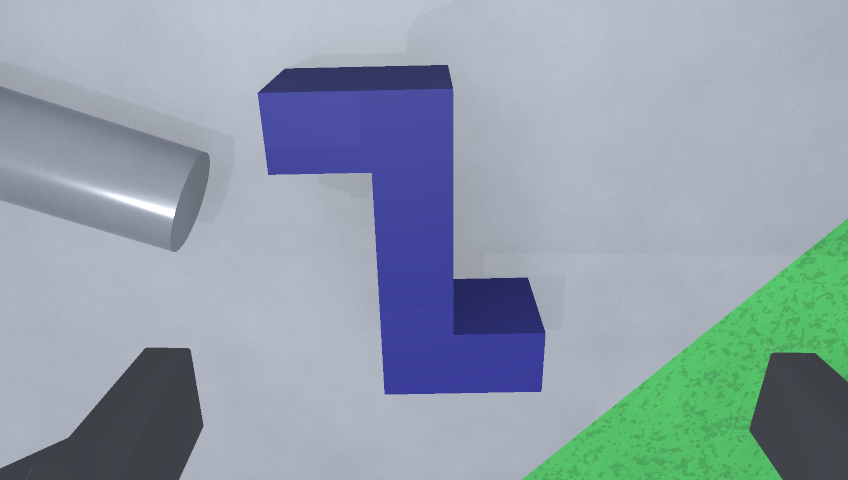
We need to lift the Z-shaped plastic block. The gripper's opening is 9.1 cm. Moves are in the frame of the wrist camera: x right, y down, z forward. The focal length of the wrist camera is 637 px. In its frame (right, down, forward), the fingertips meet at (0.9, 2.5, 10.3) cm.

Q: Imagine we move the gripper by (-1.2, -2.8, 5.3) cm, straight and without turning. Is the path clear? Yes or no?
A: Yes

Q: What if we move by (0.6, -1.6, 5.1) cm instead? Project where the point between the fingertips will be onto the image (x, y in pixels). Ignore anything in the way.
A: (487, 276)

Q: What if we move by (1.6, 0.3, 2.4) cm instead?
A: (548, 379)

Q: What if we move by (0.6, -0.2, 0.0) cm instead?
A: (516, 378)
